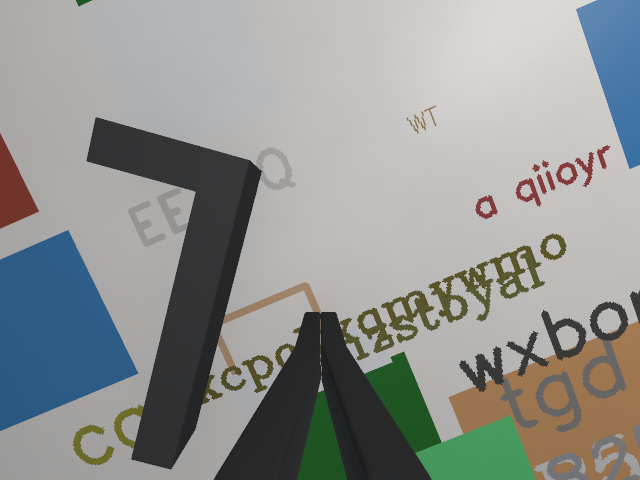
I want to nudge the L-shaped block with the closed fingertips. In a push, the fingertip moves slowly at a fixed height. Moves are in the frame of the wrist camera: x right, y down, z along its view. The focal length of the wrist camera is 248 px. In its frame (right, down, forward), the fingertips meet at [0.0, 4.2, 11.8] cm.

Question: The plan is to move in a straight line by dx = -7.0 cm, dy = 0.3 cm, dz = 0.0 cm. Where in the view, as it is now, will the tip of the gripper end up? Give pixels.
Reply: [174, 332]

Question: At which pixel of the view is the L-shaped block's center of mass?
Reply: [191, 272]

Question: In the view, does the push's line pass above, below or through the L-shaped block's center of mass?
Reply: Below it

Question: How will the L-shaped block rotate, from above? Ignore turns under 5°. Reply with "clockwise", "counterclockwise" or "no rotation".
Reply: clockwise

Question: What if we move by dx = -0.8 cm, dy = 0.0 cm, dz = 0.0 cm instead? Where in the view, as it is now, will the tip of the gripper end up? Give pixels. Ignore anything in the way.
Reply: [304, 326]

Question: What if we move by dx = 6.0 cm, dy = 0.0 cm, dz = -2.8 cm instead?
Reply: [486, 354]
